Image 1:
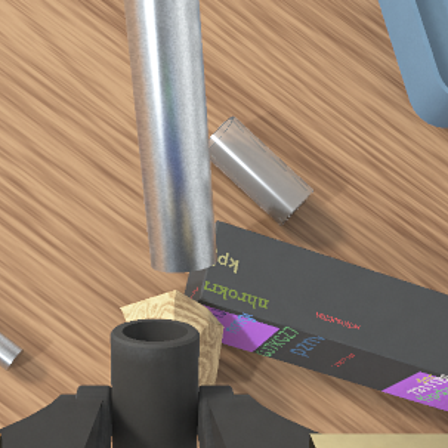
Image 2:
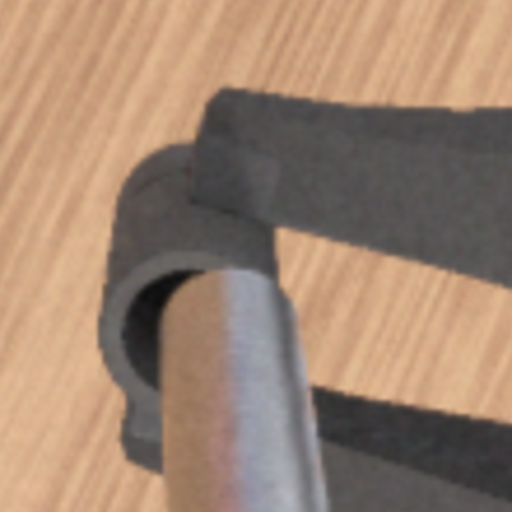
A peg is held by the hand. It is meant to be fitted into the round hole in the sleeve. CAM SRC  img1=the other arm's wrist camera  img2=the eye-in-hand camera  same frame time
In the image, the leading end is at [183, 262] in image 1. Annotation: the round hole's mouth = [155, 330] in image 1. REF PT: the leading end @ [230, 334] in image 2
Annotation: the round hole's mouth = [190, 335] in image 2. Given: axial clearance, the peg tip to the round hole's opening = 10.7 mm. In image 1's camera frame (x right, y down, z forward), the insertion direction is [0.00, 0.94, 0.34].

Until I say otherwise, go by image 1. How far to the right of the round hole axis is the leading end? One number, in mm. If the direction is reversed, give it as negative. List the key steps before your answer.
Leading end at [183, 262], round hole at [155, 330]
Gap along the axis ≈ 10.7 mm
Pushed straight in, it lands at [182, 334]
Its miss has a component of 27.9 px to the right
Scale that way ≈ 6.88 px/mm
Offset = 27.9 / 6.88 = 4.1 mm
Final answer: 4.1
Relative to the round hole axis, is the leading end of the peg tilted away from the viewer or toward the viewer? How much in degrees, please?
Away, 4°
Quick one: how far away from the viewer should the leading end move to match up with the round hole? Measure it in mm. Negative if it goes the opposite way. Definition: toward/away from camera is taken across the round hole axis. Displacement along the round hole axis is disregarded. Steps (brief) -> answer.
Image 1: leading end at [183, 262], round hole at [155, 330]
Image 2: leading end at [230, 334], round hole at [190, 335]
Let g be the gap along the axis, d the offset away from image 1's camera, and s the offset to the right in image 1
s ≈ 4.1 mm
In image 1 it looks 9.6 mm out along the axis: 0.95 g + 0.31 d - 0.01 s = 9.6
In image 2 it looks 2.6 mm across the axis (right is positive): -0.97 d + 0.24 s = 2.6
Solving: g = 10.7 mm, d = -1.7 mm
Final answer: 1.7
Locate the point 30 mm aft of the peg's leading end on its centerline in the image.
[164, 32]
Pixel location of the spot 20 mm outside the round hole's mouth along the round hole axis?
[155, 193]
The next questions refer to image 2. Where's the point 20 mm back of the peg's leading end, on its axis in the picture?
[242, 473]
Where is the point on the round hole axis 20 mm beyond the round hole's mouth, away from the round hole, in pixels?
[187, 432]
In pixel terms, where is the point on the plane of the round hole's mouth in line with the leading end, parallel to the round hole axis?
[229, 287]
